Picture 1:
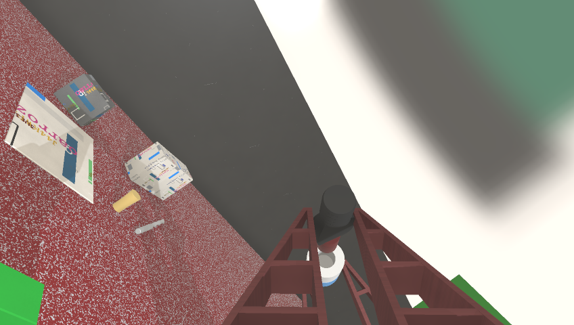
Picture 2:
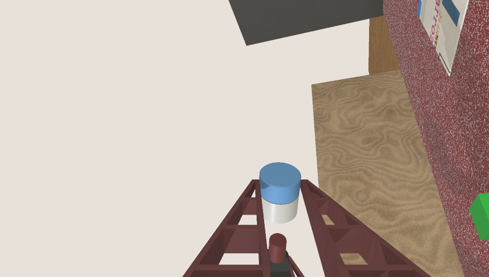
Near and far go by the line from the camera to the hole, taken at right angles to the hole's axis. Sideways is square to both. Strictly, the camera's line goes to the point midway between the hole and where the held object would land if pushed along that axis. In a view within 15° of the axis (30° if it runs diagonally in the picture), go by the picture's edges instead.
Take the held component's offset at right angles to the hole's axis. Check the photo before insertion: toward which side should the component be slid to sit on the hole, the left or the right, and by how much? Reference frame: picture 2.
The left, 2 mm
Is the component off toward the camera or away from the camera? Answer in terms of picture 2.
away from the camera
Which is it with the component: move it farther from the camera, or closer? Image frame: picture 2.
Move it closer to the camera, 2 mm.
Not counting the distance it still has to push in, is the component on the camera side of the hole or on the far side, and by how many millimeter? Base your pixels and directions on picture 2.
On the far side, 2 mm.
